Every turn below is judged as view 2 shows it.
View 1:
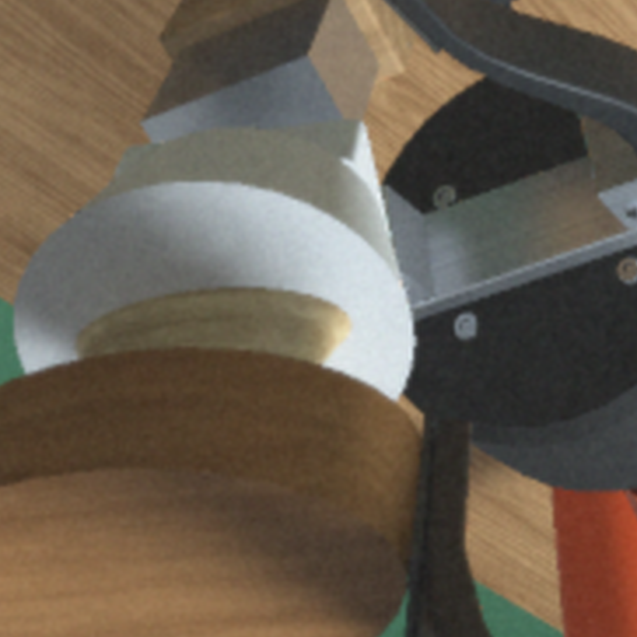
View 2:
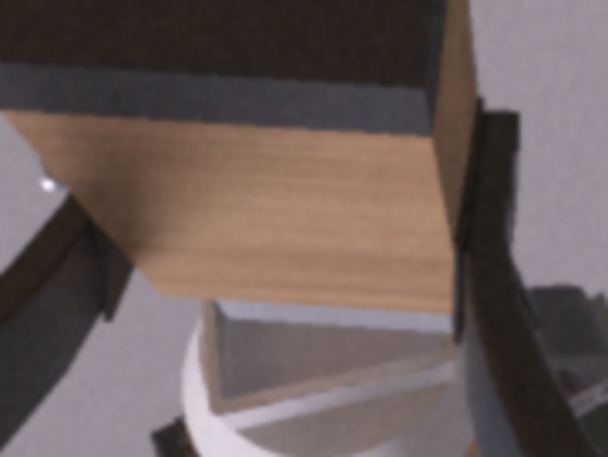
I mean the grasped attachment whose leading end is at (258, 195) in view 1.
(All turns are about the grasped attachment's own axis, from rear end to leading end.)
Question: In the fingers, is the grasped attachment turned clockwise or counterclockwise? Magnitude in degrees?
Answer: 14° clockwise
